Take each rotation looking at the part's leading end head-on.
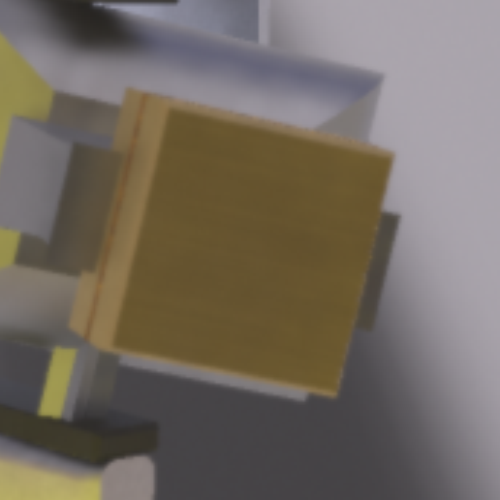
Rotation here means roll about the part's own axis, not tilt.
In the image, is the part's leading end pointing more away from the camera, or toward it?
toward

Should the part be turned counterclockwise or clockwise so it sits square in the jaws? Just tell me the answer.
counterclockwise

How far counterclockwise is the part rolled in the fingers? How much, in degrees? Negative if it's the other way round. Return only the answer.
-11.4
